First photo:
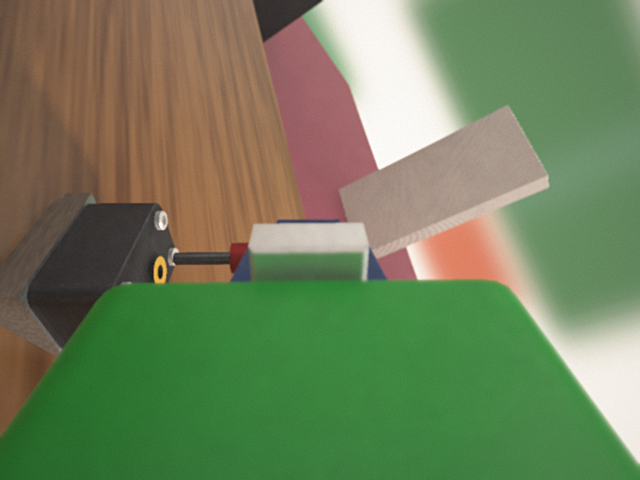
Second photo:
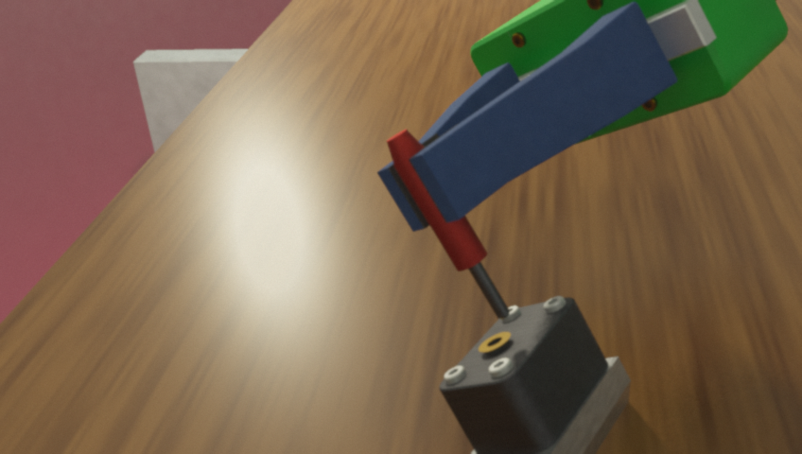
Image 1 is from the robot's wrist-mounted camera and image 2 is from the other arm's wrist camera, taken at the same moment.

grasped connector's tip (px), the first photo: x=173, y=258
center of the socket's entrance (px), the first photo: x=160, y=271
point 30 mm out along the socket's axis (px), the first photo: x=252, y=271
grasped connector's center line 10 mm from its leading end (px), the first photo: x=206, y=258
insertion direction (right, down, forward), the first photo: [-1.00, 0.00, 0.01]
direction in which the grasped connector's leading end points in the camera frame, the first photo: [-1.00, 0.01, -0.02]
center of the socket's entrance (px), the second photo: x=494, y=341
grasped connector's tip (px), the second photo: x=504, y=316
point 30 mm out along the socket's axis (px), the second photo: x=443, y=250
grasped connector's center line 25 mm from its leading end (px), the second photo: x=459, y=239
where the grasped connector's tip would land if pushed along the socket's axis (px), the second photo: x=515, y=336
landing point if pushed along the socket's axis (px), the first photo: x=152, y=258
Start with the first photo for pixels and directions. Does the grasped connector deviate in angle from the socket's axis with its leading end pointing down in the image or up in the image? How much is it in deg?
0.4 degrees down
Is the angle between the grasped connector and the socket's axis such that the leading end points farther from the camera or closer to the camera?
closer
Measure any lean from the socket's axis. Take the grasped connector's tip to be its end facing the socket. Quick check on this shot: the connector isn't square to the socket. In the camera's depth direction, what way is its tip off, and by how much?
Toward the camera, 2.1°
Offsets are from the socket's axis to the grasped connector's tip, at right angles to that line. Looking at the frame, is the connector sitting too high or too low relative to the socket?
Too high
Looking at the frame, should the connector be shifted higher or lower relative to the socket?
Lower
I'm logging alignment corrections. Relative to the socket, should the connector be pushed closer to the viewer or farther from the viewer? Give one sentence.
It should be pushed farther from the viewer.
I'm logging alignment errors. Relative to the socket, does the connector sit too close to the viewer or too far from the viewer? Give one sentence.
It sits too close to the viewer.
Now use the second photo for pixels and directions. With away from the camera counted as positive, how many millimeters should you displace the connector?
3.9 mm
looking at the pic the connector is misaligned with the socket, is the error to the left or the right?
to the right
